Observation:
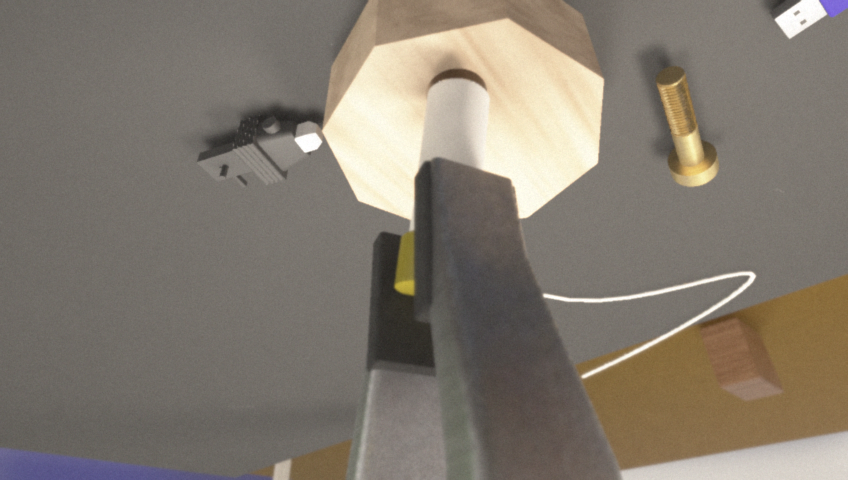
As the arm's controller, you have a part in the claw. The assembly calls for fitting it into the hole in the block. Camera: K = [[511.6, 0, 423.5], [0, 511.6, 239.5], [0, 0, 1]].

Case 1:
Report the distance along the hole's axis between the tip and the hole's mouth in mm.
6.7 mm
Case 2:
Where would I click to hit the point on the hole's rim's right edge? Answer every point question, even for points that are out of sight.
[486, 91]
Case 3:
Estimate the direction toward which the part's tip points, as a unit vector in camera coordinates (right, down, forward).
[0.12, -0.94, 0.32]
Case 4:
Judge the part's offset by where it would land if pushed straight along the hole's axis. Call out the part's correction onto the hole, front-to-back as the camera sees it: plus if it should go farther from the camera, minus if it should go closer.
+4.9 mm
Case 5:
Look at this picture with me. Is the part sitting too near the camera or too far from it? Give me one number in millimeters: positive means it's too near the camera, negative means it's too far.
+4.9 mm
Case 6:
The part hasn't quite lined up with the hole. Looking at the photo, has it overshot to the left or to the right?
It has overshot to the right.
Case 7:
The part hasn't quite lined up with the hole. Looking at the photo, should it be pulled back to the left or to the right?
It should be pulled back to the left.
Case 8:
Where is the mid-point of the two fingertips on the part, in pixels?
[439, 216]
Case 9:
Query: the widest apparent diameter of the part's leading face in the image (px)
55 px
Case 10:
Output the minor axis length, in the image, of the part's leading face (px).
33 px
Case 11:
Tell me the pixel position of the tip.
[458, 95]
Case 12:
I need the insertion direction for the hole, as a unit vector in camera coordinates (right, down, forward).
[-0.01, -0.82, 0.57]
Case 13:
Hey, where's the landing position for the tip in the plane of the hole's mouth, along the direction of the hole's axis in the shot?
[457, 81]
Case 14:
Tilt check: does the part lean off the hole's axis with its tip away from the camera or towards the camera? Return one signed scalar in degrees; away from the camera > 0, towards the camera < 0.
-15
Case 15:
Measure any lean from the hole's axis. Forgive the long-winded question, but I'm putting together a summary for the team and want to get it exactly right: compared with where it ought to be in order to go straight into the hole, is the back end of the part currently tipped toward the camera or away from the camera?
Away
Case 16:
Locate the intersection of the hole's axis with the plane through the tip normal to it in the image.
[457, 108]
